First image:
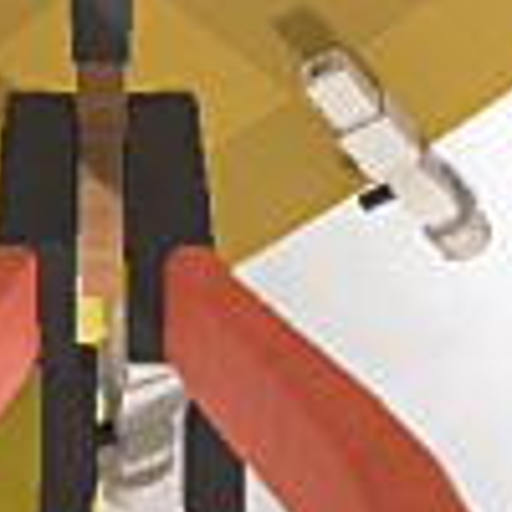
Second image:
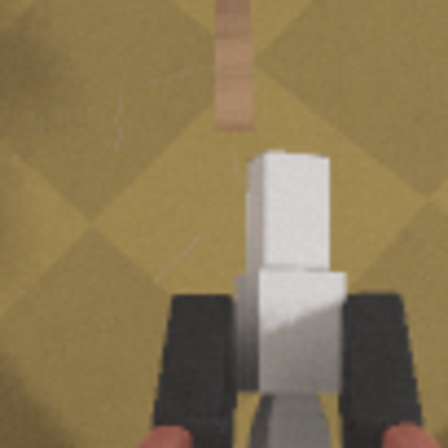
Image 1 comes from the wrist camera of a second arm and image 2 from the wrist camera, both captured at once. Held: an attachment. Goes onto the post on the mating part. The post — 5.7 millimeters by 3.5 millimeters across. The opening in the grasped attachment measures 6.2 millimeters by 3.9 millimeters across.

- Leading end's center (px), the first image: [154, 304]
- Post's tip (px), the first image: [101, 287]
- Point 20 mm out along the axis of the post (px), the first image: [101, 350]
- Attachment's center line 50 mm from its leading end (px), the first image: [138, 427]
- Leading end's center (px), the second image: [287, 159]
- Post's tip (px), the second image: [235, 129]
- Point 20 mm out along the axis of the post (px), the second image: [237, 257]
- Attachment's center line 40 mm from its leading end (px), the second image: [289, 423]
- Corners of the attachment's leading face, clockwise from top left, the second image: [246, 161], [265, 150], [330, 155], [308, 167]
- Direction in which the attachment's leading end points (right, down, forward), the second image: [0.00, -0.93, 0.36]
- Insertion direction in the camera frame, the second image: [-0.03, -0.91, 0.40]
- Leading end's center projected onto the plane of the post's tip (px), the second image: [286, 127]
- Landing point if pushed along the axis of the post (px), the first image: [155, 287]
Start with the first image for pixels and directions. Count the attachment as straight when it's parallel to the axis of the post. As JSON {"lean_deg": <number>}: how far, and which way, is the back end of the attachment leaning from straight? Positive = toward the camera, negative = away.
{"lean_deg": -2.6}
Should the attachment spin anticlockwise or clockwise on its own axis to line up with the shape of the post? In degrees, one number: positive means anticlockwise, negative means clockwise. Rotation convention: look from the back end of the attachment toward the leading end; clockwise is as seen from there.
21.9
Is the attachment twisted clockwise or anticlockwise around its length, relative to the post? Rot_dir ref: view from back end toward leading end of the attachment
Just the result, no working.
Clockwise
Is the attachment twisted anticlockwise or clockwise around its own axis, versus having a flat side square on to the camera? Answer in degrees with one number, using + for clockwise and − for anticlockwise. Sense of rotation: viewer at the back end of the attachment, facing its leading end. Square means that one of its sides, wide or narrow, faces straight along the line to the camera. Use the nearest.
29.1
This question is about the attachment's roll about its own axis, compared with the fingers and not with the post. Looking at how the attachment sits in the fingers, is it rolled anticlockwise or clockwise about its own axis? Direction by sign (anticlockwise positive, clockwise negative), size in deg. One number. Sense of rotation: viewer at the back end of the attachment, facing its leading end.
-21.9
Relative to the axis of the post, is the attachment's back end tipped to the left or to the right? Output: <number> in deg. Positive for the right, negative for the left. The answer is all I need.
-1.4
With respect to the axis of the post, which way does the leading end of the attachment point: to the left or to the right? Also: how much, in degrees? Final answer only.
Right, 1.4 degrees
